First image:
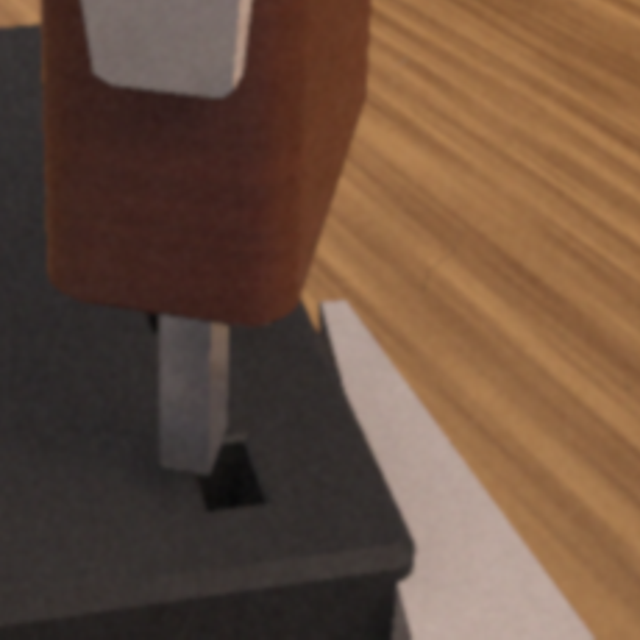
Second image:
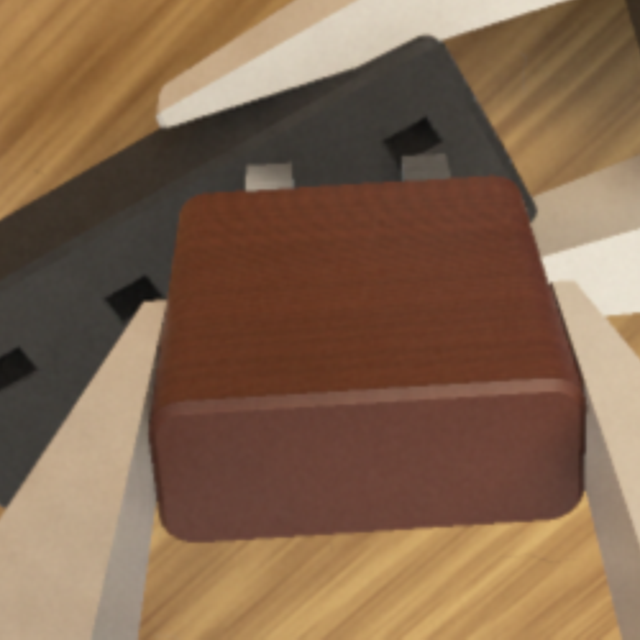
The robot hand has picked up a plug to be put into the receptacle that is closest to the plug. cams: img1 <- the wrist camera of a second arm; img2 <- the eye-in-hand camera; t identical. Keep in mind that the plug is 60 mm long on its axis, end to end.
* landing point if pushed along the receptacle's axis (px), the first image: [223, 385]
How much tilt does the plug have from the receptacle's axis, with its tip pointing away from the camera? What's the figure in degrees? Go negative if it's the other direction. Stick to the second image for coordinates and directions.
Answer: -0.9
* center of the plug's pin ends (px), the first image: [224, 372]
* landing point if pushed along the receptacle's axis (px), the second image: [345, 165]
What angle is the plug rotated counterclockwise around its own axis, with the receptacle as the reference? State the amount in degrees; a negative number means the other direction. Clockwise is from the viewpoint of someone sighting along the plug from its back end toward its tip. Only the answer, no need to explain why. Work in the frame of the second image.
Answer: -26.5
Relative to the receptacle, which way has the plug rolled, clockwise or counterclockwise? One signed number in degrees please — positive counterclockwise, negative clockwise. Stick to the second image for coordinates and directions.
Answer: -26.5
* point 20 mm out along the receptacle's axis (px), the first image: [201, 187]
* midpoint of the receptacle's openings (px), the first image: [196, 380]
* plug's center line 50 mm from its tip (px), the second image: [365, 402]
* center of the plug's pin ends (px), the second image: [346, 170]
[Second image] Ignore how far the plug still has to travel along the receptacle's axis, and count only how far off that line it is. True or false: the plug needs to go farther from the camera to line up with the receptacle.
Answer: True
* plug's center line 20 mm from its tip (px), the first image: [227, 165]
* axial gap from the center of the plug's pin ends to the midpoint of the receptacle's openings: 1.4 mm
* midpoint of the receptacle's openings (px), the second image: [347, 180]
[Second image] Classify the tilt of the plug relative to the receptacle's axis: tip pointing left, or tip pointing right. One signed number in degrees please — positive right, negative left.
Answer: +5.3
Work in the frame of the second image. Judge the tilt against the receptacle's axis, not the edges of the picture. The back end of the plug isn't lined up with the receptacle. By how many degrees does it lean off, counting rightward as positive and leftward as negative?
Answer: -5.3°
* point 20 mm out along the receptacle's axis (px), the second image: [366, 252]
